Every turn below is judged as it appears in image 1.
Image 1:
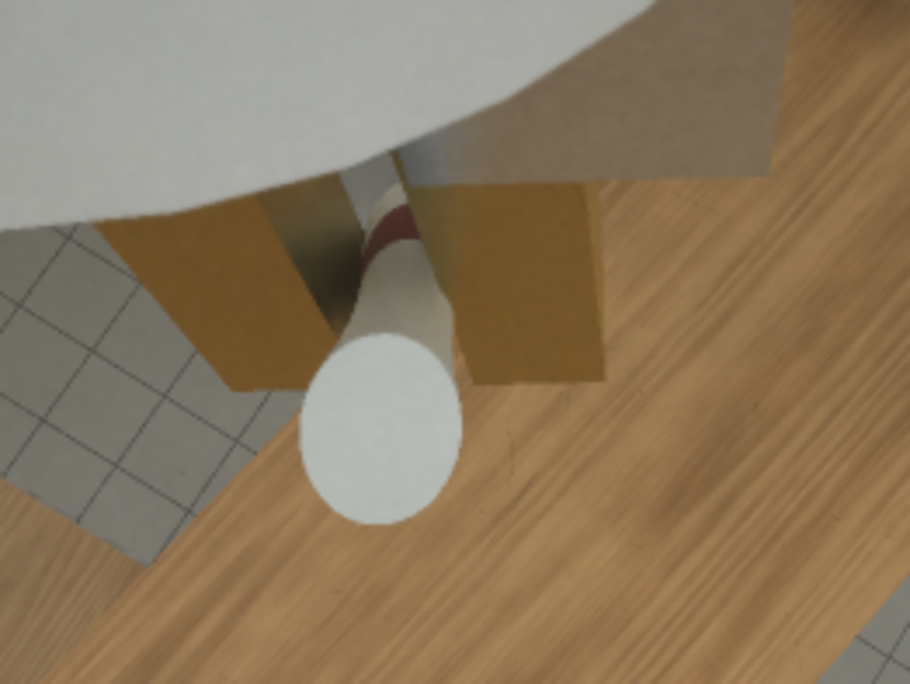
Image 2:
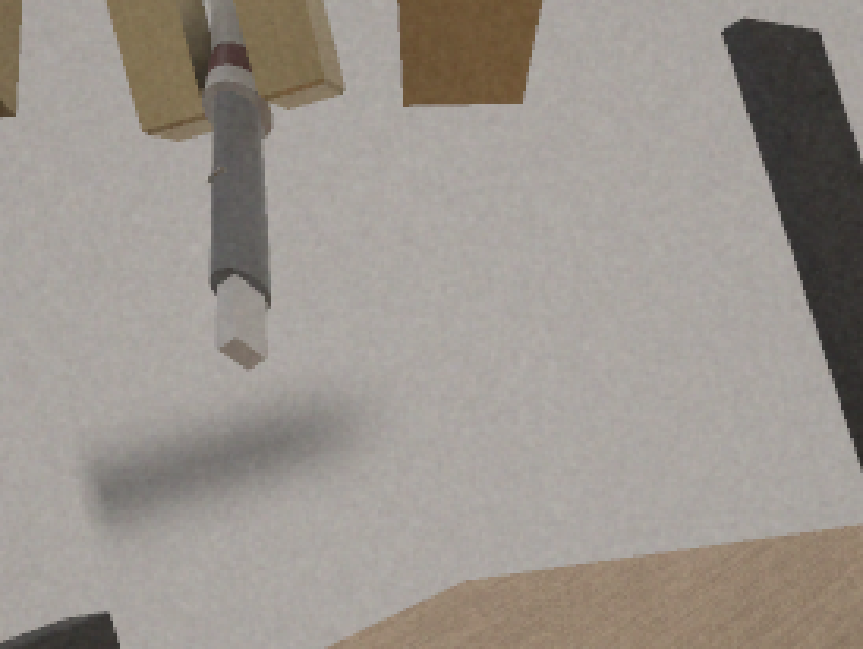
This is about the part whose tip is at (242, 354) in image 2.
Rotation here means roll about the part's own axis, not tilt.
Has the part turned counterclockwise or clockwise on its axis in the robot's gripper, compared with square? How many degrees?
clockwise, 20°
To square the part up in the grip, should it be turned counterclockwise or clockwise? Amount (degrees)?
counterclockwise, 20°
